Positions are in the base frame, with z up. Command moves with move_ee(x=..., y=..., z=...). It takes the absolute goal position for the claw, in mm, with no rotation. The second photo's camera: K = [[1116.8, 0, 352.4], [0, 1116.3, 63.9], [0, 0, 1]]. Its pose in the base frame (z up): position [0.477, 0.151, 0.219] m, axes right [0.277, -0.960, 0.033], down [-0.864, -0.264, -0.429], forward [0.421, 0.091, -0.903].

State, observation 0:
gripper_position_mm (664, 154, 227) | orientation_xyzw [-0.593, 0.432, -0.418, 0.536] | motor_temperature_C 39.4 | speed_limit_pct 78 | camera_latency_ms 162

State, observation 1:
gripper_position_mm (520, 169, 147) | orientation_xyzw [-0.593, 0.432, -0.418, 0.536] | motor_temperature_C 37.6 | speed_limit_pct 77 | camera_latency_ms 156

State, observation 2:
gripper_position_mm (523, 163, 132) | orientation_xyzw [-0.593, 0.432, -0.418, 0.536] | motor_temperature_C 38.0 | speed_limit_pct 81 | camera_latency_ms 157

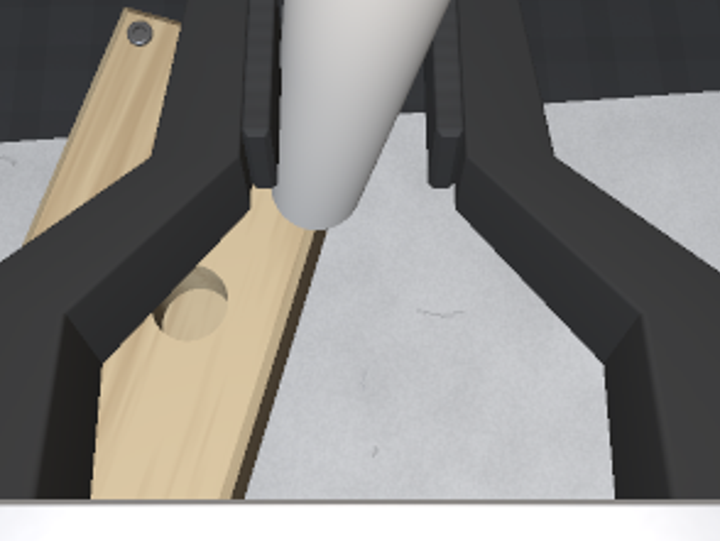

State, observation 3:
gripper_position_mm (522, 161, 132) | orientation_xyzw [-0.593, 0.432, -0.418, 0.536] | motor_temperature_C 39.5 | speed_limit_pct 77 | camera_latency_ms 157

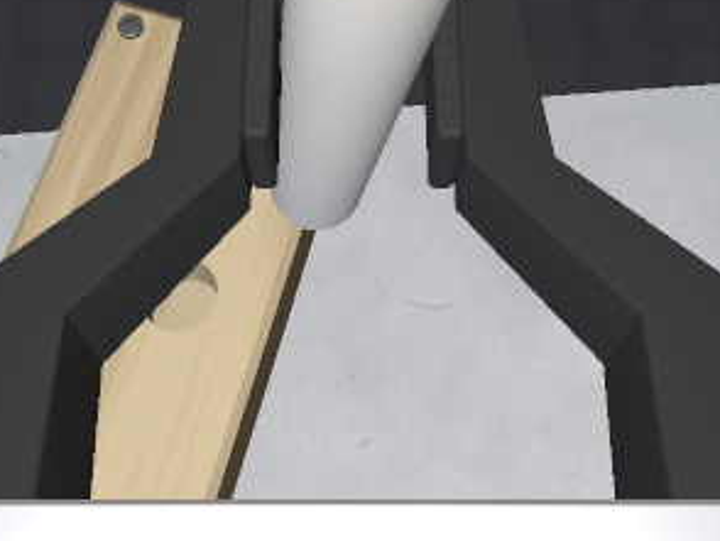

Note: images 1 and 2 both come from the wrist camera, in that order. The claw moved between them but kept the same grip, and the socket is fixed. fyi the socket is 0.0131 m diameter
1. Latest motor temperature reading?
39.5 C
